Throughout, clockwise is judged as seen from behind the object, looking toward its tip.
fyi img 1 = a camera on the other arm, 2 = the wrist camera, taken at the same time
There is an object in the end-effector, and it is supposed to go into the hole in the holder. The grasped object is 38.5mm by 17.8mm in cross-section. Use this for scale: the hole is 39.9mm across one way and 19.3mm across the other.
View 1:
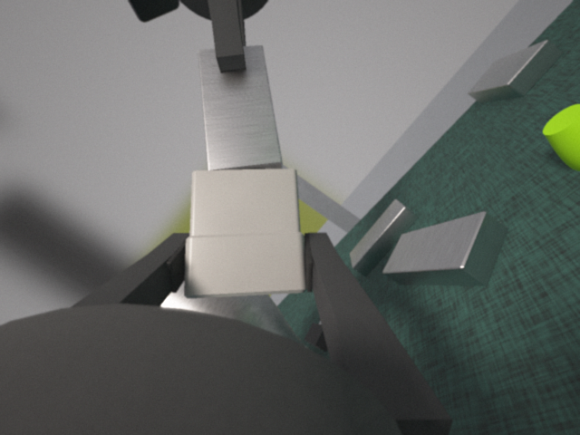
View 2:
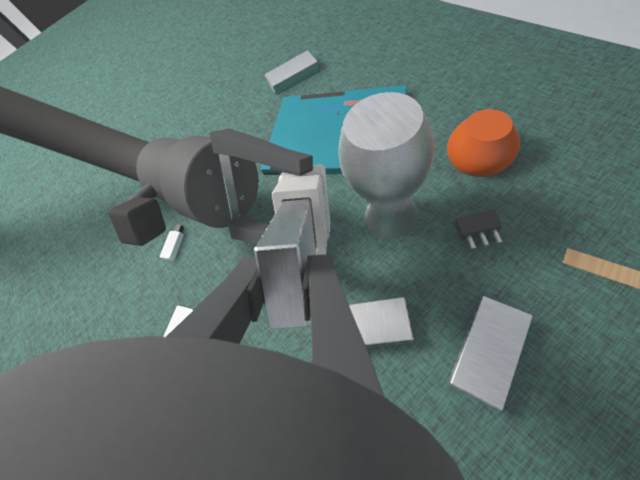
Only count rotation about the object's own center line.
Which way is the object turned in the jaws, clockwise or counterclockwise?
Counterclockwise
